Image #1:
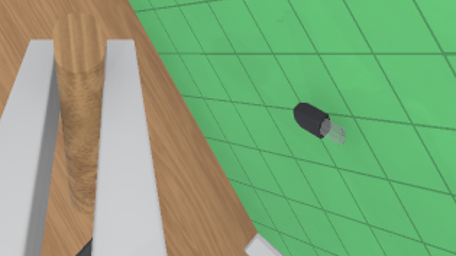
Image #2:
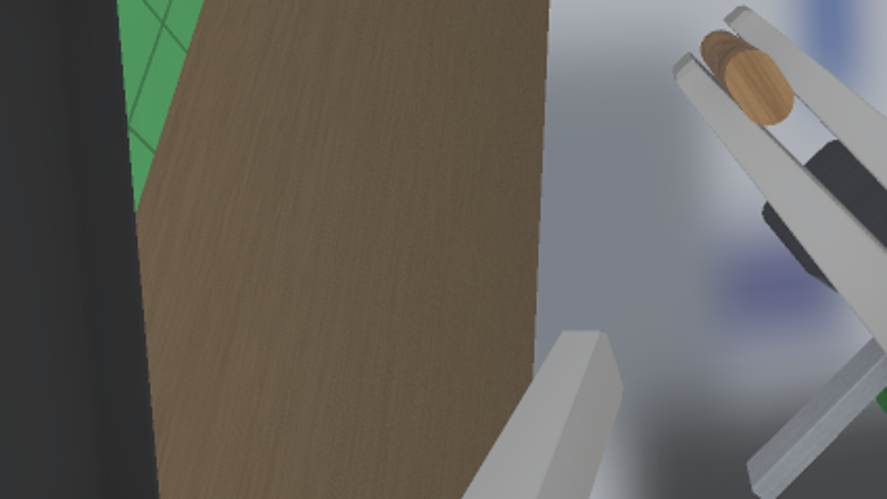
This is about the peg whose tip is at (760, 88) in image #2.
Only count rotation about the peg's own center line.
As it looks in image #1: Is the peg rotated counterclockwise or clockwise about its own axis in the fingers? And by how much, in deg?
counterclockwise, 10.6°

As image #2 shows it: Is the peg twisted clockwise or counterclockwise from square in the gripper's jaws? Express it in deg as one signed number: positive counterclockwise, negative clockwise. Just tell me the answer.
-10.6
